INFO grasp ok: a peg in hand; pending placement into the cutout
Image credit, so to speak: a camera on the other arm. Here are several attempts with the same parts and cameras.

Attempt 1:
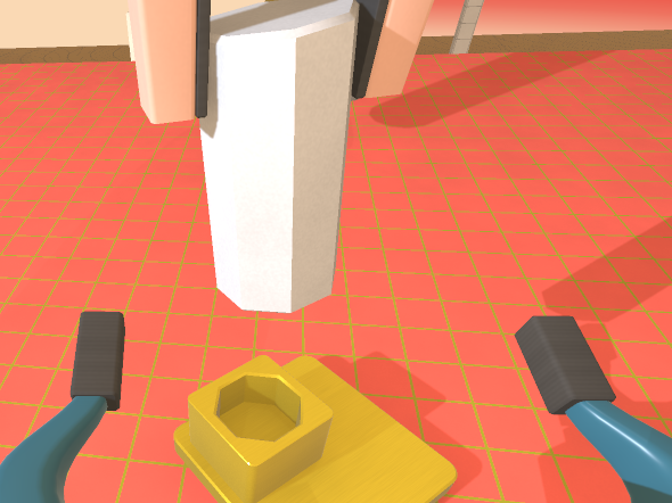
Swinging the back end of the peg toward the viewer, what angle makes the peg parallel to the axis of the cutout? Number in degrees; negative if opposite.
1
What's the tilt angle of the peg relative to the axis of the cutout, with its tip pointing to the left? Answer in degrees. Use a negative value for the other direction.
-6
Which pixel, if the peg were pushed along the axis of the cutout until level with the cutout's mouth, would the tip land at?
(260, 422)

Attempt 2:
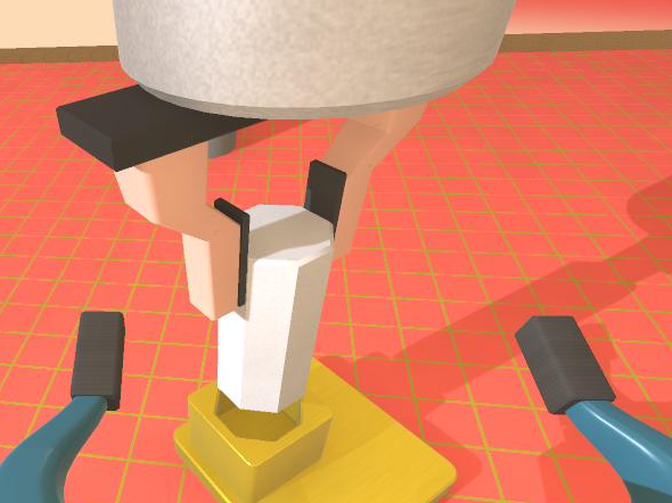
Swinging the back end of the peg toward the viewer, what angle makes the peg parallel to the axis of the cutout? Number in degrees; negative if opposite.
0
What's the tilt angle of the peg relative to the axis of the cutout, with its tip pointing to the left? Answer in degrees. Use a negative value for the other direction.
0
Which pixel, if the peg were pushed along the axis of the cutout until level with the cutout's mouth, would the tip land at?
(258, 404)

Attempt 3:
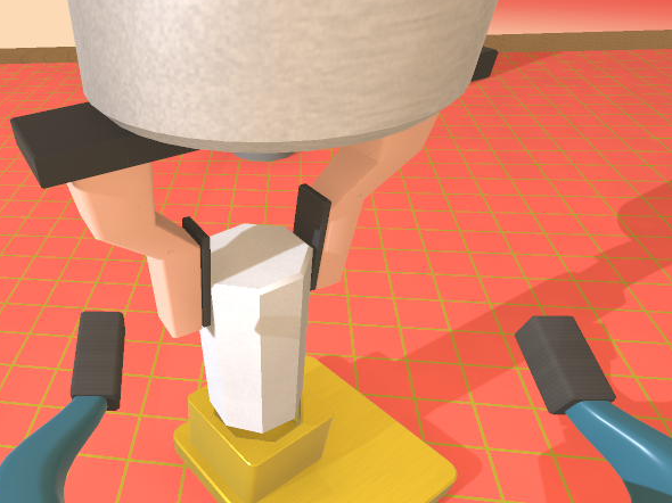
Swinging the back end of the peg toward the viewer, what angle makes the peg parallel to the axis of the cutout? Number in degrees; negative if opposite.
-2
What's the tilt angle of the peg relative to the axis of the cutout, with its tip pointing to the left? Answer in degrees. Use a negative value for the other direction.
-5
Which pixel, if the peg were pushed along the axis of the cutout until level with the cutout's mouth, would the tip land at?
(253, 418)

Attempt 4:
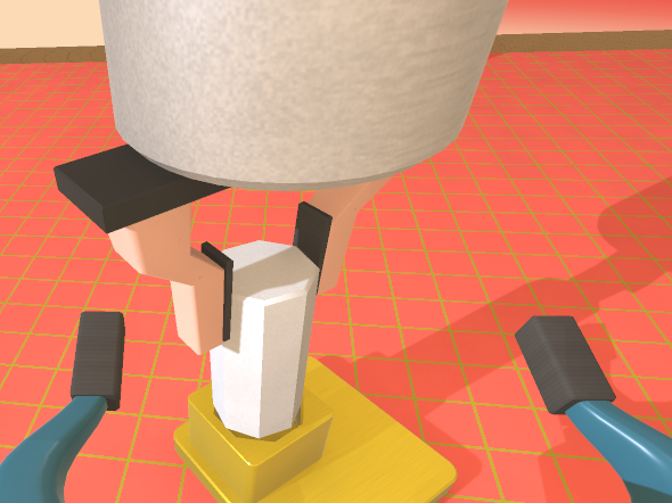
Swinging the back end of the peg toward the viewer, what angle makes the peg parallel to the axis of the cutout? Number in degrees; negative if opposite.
1
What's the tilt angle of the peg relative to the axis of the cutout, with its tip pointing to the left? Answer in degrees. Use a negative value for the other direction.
-2
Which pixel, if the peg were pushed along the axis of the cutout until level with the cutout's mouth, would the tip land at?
(256, 409)

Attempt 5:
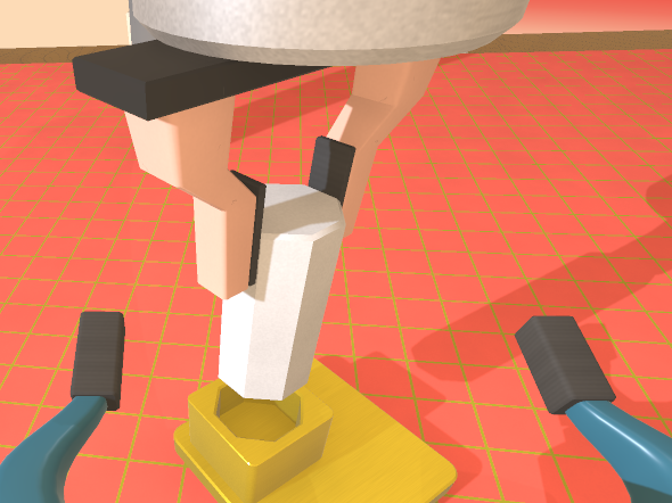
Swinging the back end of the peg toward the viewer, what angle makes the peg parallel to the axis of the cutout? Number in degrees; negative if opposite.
2
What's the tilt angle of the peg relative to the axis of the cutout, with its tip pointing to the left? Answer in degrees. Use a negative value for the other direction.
2
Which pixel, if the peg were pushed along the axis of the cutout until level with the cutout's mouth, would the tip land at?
(258, 405)

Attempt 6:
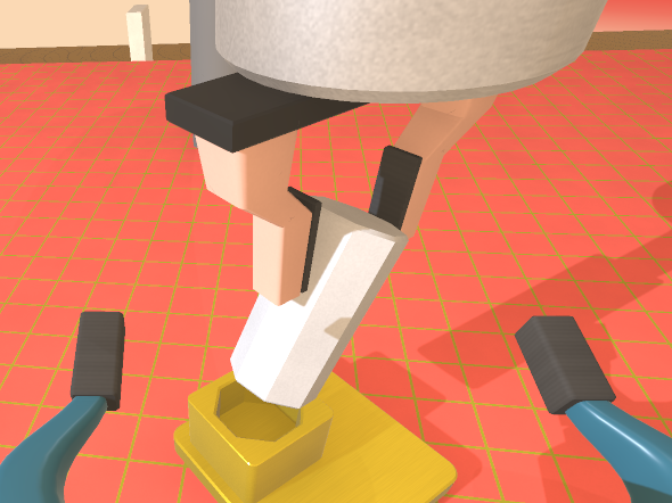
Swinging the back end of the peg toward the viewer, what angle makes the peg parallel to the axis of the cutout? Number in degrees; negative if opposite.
18
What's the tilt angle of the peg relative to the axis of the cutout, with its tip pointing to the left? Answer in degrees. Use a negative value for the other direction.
18
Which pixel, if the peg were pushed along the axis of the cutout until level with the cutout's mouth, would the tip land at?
(267, 410)

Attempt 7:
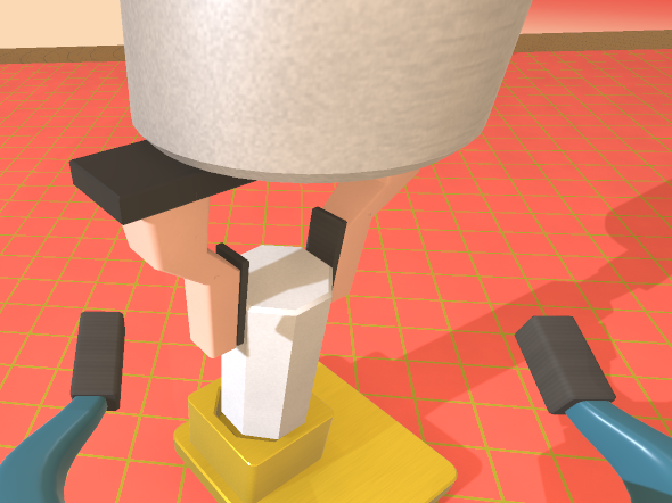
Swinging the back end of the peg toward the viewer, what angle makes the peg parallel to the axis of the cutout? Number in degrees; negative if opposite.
-3
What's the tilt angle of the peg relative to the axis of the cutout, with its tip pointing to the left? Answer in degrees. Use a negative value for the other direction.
-1
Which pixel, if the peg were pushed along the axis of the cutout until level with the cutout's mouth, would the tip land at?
(263, 409)

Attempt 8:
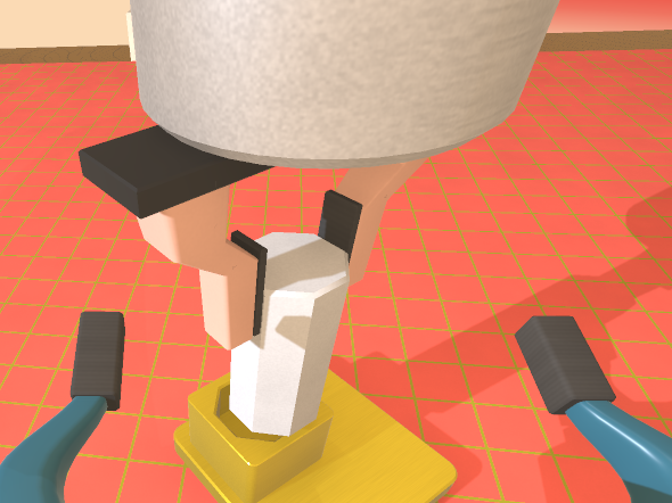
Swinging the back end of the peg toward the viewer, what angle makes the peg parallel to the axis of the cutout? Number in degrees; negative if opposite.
0
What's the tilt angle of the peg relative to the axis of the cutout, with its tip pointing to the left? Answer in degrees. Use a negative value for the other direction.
0
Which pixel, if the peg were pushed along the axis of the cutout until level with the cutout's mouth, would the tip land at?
(271, 415)
